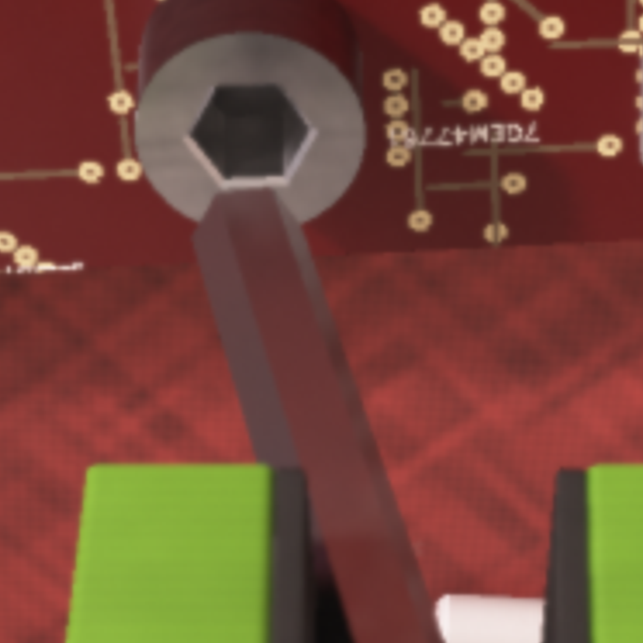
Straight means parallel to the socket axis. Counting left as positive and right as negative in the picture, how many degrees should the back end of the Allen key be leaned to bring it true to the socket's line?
10.0°
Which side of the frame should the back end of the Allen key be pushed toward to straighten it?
Left
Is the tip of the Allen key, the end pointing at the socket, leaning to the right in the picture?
No
